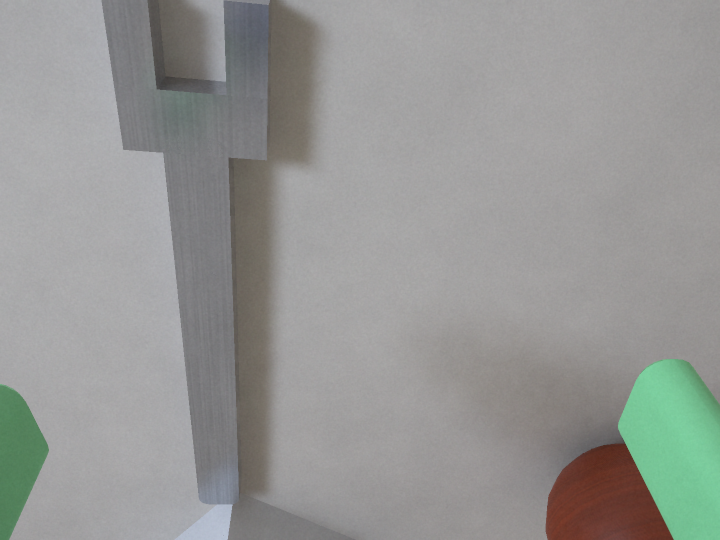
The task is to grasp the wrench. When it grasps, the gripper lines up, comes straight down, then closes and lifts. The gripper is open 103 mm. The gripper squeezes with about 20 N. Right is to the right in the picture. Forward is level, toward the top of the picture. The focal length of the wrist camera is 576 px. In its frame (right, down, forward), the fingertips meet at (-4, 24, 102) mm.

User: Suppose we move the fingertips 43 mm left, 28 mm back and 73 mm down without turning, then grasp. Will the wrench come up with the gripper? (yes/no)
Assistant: yes
